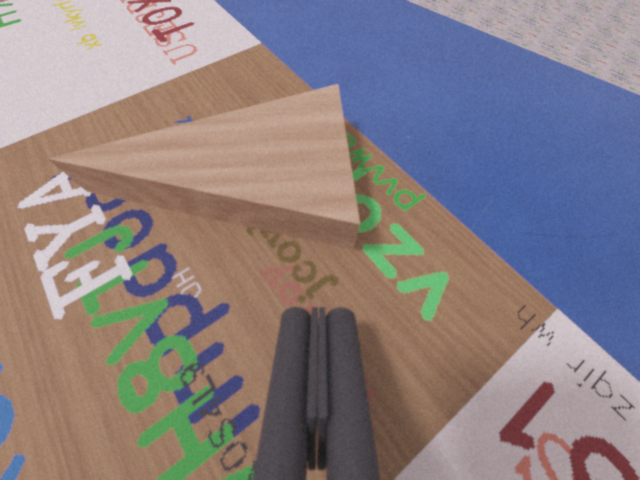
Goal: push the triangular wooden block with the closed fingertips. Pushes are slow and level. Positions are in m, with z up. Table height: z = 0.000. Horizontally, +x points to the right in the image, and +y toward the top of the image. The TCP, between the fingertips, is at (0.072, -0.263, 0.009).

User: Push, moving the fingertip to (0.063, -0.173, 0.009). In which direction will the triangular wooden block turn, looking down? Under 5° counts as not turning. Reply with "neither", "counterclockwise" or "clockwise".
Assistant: counterclockwise
